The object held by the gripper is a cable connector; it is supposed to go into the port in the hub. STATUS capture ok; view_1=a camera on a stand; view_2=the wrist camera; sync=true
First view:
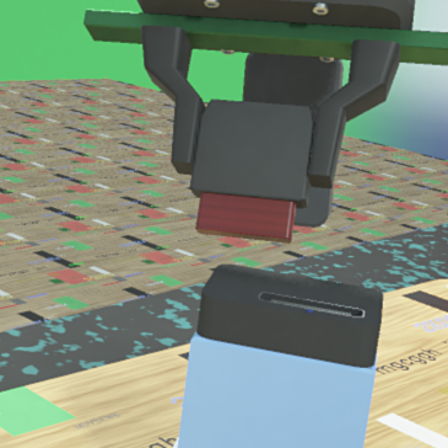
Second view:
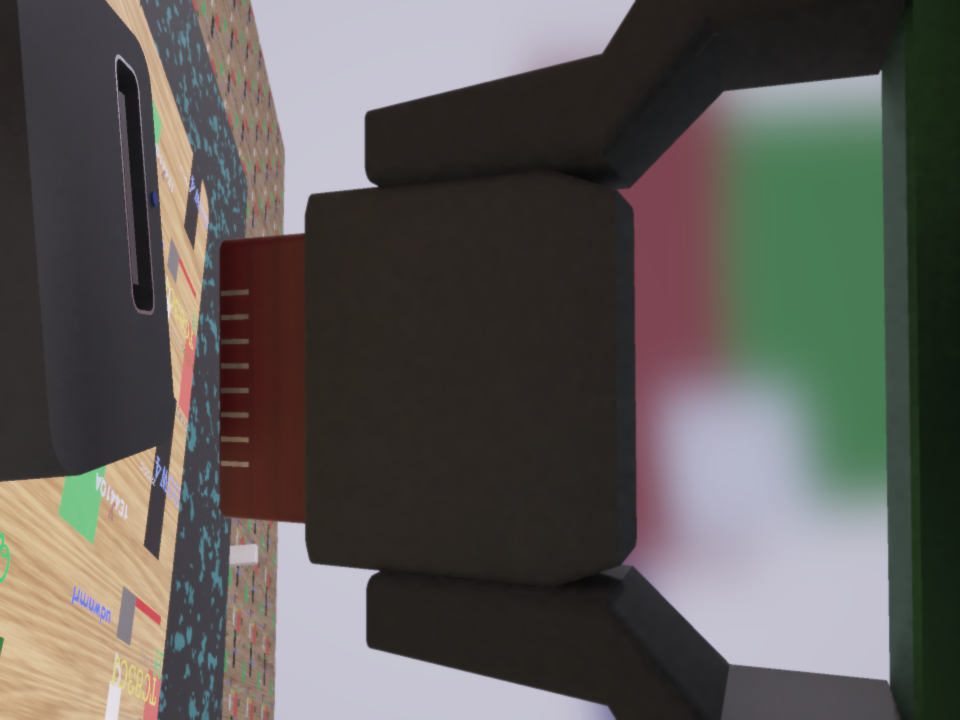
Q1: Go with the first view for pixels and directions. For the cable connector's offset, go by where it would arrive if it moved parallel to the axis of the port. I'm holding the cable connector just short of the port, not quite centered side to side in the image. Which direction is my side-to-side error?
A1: Leftward.

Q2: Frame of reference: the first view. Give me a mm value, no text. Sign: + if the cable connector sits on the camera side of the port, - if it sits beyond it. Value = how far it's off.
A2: -15.1

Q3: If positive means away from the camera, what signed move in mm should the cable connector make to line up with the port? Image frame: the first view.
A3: -15.1 mm

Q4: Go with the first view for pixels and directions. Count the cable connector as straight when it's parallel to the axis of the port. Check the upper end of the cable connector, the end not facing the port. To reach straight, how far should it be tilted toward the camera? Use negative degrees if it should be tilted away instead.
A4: 28°
